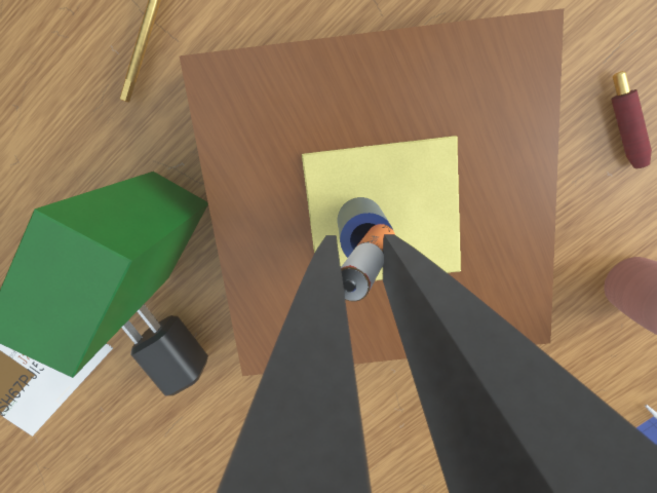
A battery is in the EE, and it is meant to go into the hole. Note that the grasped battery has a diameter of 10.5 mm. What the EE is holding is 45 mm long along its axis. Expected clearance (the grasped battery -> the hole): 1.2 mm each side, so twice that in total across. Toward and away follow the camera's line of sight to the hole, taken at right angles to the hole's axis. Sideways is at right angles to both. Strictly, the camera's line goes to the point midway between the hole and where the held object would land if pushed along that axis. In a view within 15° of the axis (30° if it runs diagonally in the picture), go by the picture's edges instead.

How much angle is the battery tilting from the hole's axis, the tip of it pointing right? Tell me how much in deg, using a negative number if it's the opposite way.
18
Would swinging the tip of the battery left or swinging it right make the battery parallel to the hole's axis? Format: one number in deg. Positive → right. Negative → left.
-18
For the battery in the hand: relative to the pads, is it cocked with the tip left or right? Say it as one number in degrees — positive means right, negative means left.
19
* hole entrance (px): (367, 239)
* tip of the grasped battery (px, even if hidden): (381, 237)
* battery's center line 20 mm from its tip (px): (369, 255)
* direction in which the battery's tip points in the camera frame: [0.31, -0.32, 0.90]
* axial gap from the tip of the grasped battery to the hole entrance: 2 mm
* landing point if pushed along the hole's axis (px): (381, 236)
